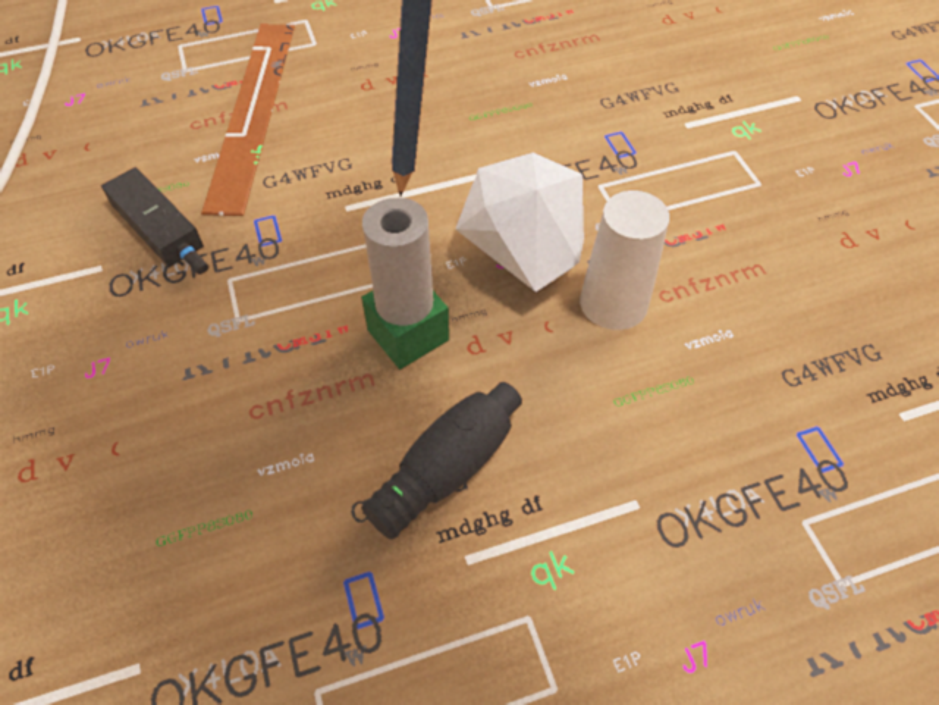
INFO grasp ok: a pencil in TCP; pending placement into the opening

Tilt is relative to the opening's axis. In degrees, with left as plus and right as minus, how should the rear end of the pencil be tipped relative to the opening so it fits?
+7°
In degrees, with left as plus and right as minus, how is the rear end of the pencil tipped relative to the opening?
-7°
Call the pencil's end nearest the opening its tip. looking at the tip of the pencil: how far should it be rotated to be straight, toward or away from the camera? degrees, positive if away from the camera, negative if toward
-6°
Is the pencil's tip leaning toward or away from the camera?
It's leaning away from the camera.
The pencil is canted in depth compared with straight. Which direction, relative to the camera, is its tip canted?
Away from the camera
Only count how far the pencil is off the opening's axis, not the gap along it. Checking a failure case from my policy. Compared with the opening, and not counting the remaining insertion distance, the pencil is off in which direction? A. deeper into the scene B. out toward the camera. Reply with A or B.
A
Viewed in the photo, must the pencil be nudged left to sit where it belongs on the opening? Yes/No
Yes
